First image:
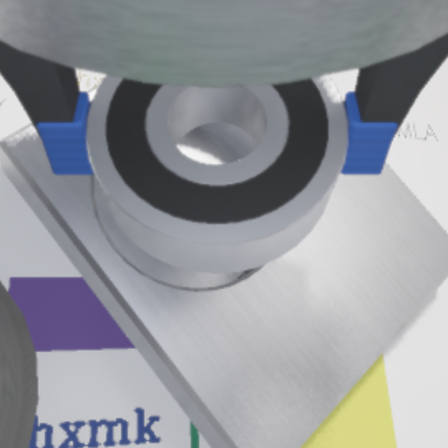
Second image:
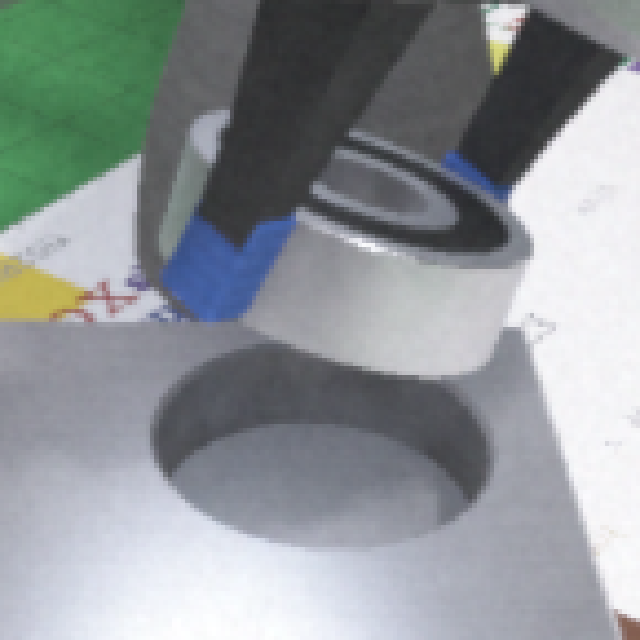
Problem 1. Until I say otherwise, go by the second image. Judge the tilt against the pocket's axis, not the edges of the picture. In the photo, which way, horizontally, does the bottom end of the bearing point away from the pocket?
Left
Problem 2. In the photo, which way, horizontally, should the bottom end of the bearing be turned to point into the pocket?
Right
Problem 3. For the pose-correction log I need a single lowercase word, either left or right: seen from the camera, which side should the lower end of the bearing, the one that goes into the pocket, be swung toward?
right
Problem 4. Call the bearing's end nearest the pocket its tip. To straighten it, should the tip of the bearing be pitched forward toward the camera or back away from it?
The tip should be pitched back away from the camera.
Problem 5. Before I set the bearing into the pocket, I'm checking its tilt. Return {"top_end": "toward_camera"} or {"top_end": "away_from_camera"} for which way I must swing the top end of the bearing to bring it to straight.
{"top_end": "toward_camera"}
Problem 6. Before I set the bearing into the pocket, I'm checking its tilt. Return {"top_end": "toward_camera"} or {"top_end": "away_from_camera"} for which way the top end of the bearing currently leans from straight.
{"top_end": "away_from_camera"}
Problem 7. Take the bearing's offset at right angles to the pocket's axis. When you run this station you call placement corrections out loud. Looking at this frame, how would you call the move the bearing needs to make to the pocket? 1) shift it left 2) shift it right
2
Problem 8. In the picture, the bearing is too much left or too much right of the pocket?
Too much left
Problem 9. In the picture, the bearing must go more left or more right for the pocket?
More right
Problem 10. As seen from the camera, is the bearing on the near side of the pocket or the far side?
far
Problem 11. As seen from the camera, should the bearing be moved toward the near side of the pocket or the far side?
near
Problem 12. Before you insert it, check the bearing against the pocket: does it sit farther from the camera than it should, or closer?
Farther
